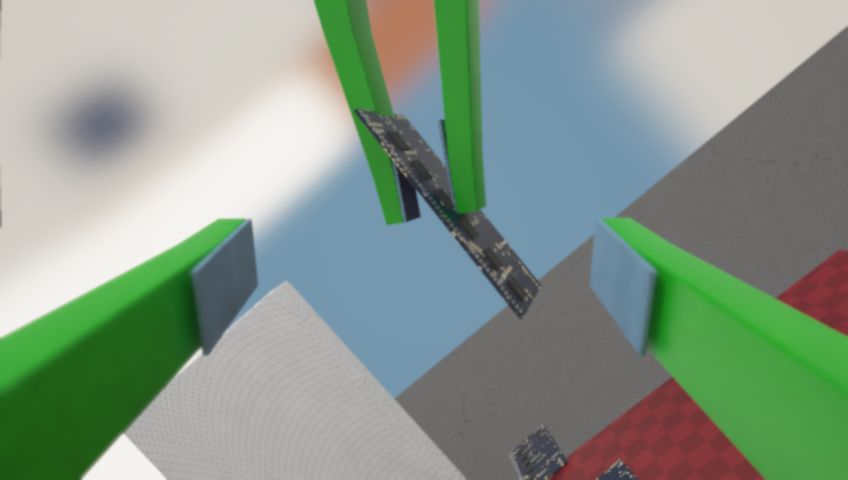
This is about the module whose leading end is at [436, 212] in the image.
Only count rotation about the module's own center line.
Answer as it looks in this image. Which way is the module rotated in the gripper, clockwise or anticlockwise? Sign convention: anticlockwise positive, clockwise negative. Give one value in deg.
30
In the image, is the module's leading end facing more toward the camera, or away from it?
Toward
